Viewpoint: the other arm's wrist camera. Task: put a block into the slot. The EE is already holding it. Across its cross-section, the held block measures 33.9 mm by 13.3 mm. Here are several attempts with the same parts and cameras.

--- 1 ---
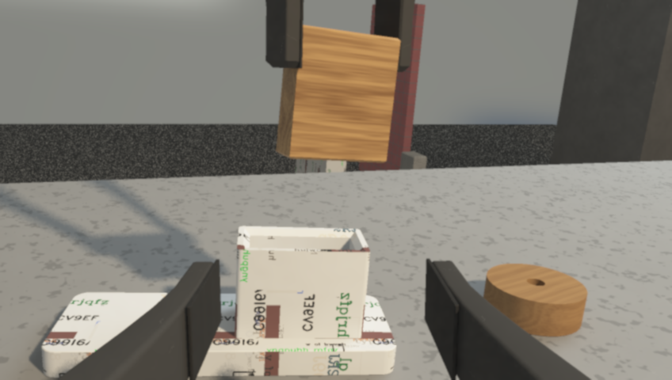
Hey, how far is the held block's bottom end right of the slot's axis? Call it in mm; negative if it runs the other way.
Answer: 8
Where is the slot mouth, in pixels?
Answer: (302, 238)

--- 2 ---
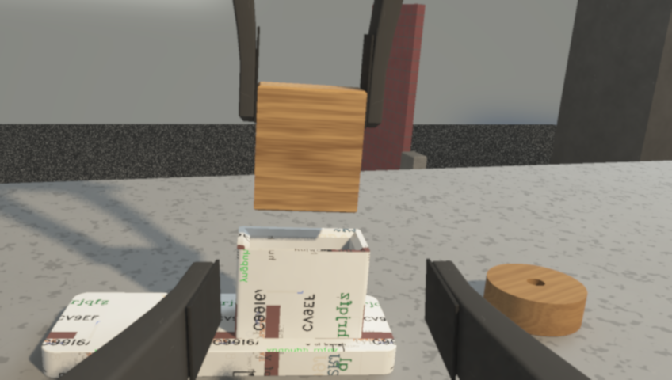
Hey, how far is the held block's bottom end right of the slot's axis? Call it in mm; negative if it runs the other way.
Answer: 0
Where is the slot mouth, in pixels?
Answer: (302, 238)

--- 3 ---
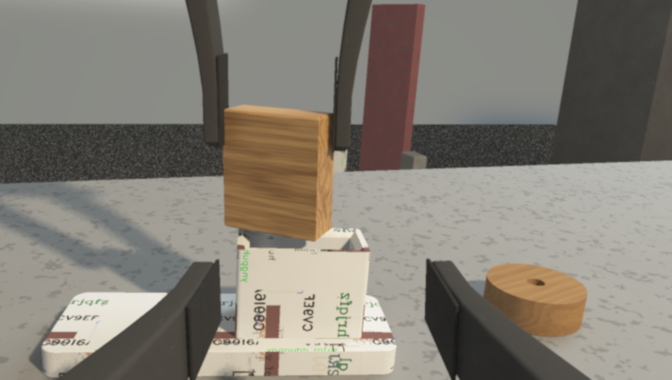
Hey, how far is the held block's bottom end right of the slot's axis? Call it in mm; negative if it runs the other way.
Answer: -9
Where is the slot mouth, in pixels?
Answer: (302, 238)

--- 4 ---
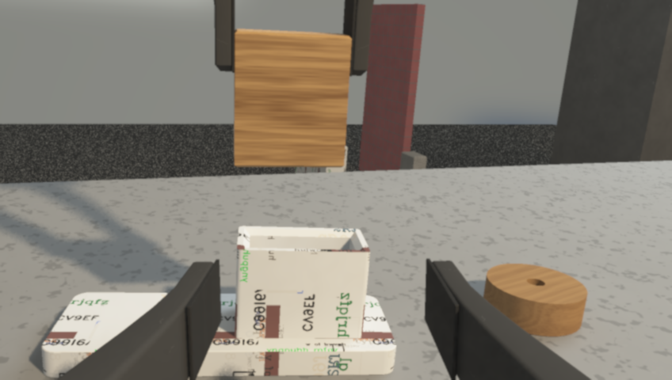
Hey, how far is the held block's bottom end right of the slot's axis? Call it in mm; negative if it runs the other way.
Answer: -6
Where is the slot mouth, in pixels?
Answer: (302, 238)

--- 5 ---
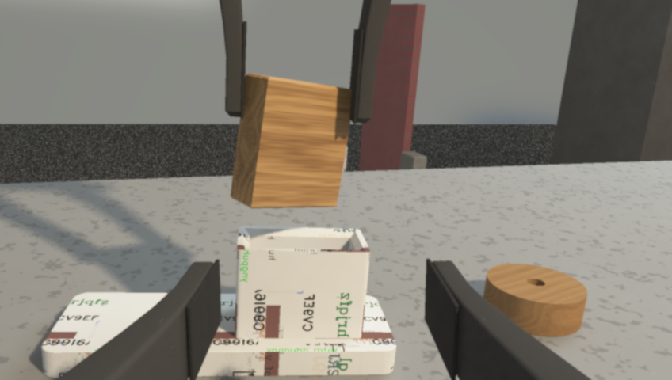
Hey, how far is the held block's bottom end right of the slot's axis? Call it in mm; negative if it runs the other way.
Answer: -7
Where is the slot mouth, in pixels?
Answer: (302, 238)

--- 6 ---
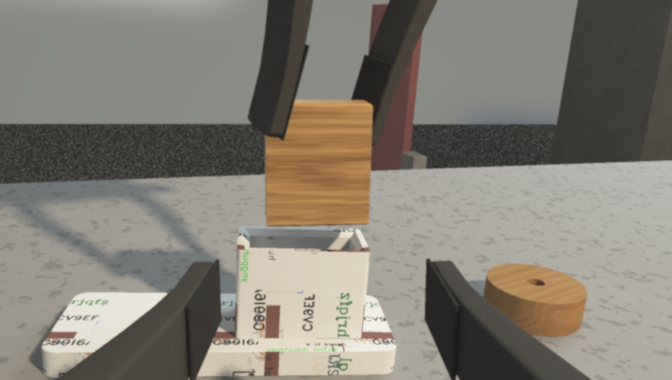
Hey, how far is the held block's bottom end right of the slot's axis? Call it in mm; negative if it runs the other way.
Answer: 4
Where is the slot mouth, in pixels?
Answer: (302, 238)

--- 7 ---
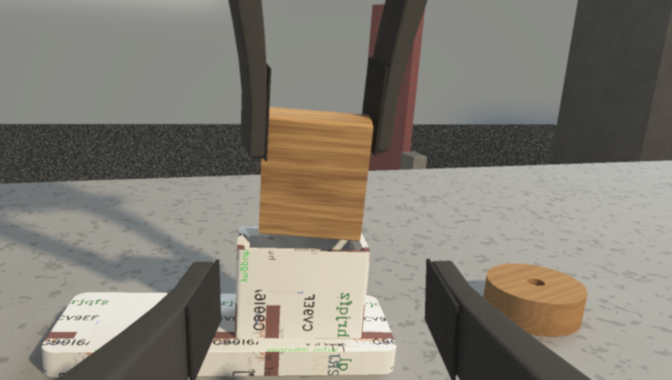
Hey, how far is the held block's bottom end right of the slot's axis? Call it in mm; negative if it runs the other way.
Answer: 3
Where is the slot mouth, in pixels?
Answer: (302, 238)

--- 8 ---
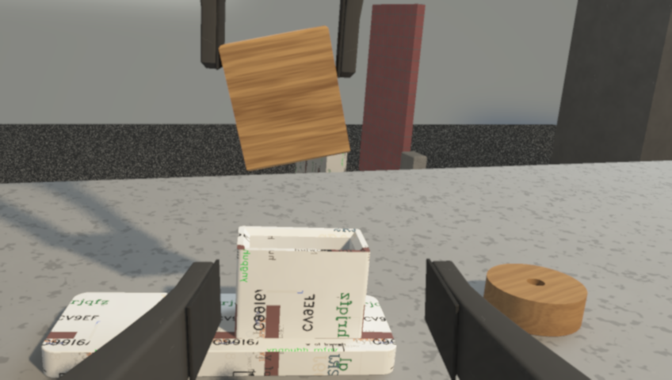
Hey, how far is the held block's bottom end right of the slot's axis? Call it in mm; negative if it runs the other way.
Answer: -3
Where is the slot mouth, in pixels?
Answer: (302, 238)
